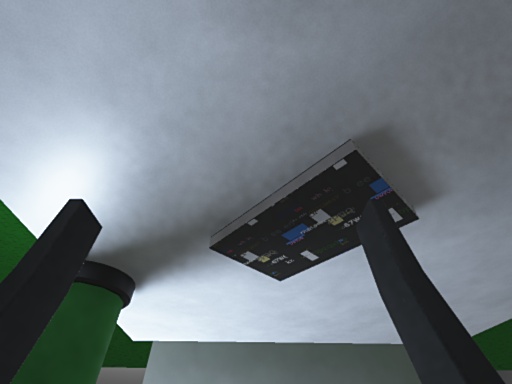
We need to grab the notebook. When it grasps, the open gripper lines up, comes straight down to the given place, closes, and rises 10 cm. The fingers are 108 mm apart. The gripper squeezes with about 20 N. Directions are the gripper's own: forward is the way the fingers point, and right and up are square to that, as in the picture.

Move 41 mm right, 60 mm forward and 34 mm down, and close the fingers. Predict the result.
A finger hits the notebook on the way in.

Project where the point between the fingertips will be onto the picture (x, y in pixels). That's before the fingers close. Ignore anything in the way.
(299, 177)

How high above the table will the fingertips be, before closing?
4 mm
